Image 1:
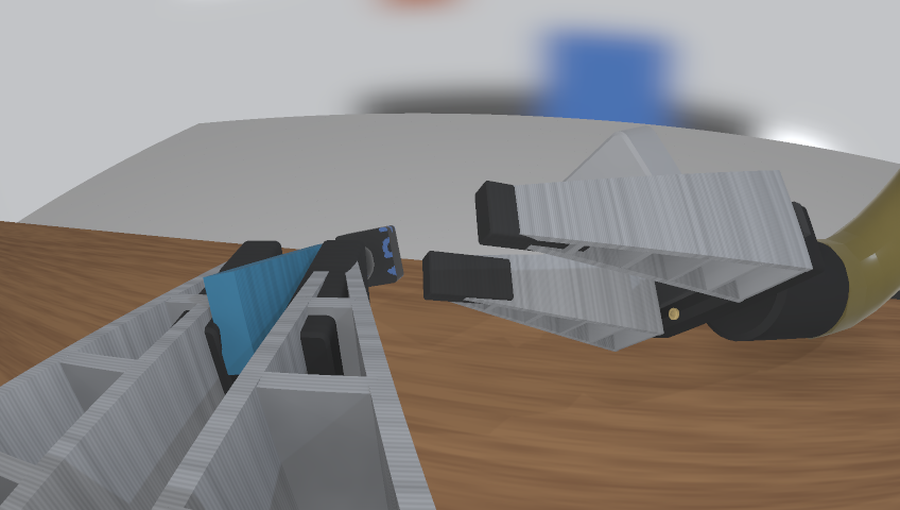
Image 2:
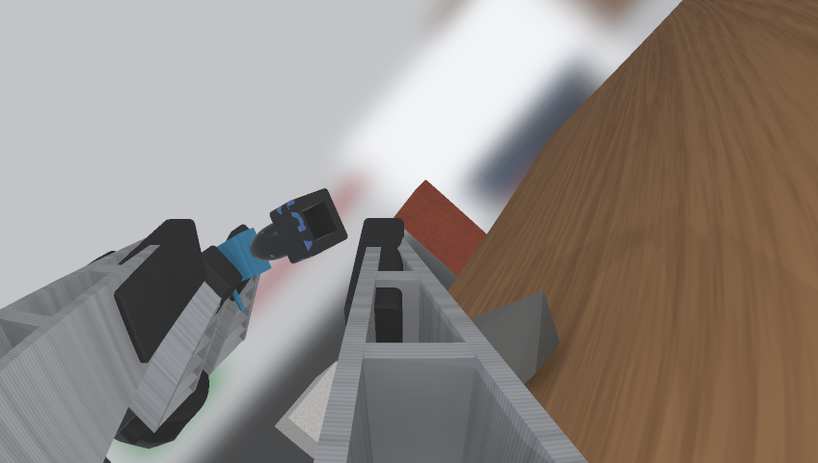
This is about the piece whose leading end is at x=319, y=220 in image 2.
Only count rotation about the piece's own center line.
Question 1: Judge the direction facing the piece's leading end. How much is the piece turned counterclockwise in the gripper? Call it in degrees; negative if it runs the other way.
-11
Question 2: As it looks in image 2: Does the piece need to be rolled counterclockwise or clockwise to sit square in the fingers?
counterclockwise
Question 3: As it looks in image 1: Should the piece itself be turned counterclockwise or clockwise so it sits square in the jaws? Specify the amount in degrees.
clockwise, 11°
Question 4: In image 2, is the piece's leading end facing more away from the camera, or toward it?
toward
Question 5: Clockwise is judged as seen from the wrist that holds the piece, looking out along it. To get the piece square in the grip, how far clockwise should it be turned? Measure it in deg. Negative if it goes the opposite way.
11
